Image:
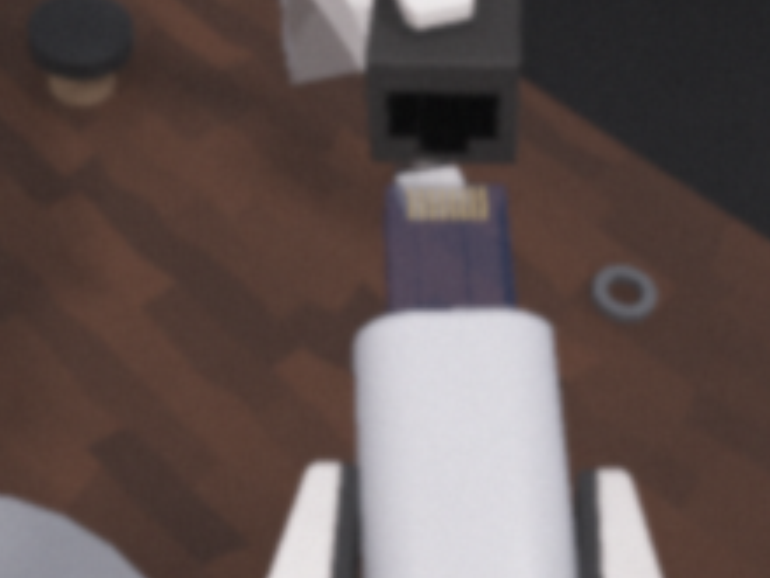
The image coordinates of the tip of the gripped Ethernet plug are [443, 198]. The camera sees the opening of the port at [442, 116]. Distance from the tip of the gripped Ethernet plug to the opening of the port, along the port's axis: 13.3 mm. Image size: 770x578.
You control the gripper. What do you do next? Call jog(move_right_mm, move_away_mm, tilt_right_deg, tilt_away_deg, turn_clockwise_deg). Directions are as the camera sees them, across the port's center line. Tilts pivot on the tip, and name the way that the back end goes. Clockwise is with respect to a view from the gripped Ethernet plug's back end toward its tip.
jog(-0.5, 1.5, -6, -14, -6)

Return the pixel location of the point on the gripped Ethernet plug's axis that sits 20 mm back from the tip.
[455, 387]

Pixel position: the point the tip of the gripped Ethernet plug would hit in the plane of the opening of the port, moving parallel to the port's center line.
[447, 106]

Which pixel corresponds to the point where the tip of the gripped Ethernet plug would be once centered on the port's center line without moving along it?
[437, 208]

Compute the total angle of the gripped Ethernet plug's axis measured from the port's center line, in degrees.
15
